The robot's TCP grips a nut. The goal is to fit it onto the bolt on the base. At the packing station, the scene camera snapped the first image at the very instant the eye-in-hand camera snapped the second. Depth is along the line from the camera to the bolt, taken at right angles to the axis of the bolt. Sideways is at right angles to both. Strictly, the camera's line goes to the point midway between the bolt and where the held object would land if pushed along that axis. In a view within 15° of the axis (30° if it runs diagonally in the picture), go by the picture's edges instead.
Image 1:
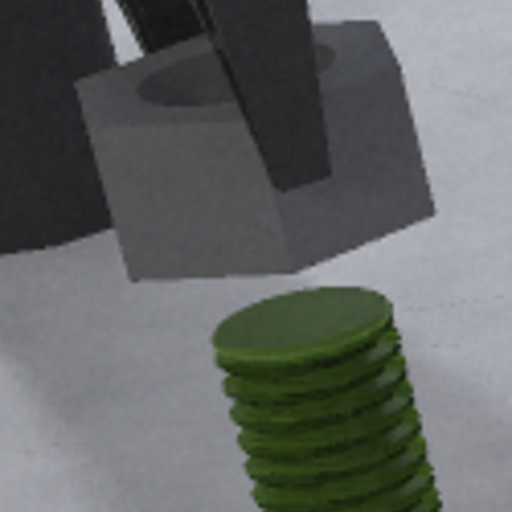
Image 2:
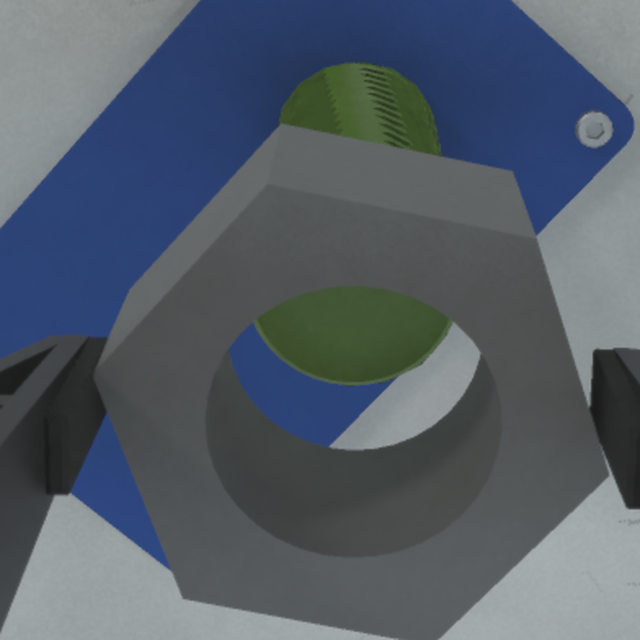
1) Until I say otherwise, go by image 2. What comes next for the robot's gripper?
It's lined up and straight, so guide it straight on.
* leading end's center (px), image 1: [275, 223]
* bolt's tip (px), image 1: [300, 317]
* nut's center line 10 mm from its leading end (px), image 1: [256, 150]
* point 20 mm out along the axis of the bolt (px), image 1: [262, 172]
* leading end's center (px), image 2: [355, 333]
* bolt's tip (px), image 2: [352, 287]
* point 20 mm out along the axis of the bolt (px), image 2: [351, 363]
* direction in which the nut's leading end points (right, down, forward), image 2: [0.00, -0.27, 0.96]
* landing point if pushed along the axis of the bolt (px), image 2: [355, 287]
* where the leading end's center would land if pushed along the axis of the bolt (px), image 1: [299, 316]
